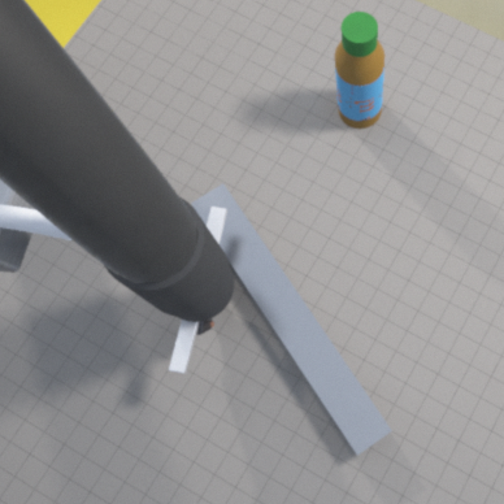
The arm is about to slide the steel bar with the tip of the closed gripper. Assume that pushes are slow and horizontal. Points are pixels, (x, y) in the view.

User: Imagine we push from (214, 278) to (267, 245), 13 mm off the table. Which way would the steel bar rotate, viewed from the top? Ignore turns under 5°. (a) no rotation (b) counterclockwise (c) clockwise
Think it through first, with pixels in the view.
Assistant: In the view, it goes mostly right.
The center of mass is at (288, 314).
The push's line passes above the center of mass.
Pushing right, above the center of mass, turns it clockwise.
Answer: c
